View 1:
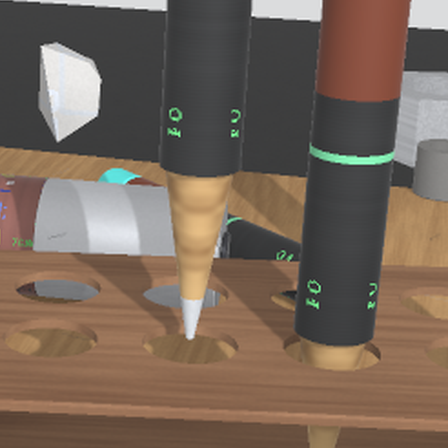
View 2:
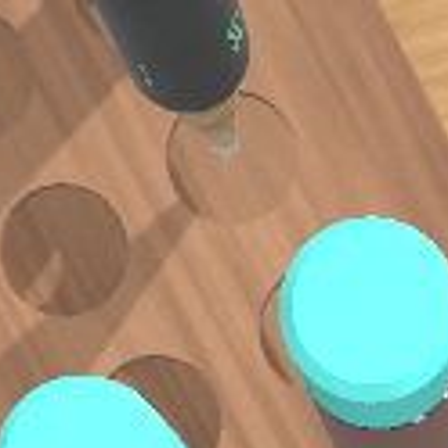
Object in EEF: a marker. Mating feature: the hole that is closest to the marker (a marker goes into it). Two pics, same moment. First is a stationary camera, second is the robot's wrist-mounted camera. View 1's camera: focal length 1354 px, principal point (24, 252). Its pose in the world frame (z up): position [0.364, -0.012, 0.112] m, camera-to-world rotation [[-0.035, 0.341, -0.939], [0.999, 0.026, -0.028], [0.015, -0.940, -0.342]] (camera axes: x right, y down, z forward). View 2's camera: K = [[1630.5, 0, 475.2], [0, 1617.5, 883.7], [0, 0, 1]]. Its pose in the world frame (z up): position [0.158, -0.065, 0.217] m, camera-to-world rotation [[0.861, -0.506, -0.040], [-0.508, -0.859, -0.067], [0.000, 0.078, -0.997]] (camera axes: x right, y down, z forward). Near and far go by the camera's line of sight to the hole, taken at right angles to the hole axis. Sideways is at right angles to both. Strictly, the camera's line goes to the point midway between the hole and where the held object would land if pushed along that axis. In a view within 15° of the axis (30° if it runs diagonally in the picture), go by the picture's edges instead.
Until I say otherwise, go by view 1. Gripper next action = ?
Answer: It's lined up and straight, so push it straight in.
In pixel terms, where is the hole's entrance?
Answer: (189, 343)
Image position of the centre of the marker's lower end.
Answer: (189, 337)
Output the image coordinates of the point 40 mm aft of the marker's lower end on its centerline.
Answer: (204, 85)
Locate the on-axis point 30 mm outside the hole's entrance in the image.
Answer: (201, 158)
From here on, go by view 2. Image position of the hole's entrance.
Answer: (231, 157)
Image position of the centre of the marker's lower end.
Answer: (230, 154)
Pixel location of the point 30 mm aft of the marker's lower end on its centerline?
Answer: (182, 38)
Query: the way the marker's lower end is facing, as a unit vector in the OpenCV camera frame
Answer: [0.00, -0.08, 1.00]
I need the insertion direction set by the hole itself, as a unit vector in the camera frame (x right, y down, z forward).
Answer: [0.00, -0.08, 1.00]
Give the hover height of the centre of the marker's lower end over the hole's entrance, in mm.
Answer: 1 mm
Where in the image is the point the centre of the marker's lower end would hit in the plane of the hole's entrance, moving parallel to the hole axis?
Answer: (231, 158)
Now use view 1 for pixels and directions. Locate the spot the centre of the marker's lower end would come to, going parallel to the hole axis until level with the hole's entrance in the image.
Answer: (189, 343)
